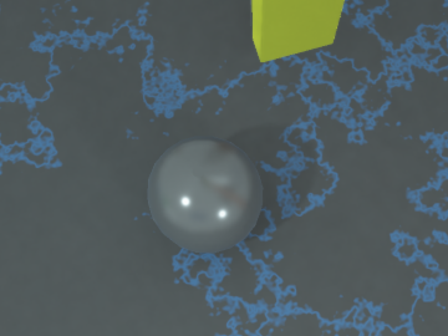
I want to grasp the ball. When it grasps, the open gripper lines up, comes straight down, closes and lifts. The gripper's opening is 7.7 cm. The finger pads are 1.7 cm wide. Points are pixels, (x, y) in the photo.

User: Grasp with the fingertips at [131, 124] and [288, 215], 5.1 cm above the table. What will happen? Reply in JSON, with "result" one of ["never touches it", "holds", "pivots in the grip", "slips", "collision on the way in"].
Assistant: {"result": "slips"}
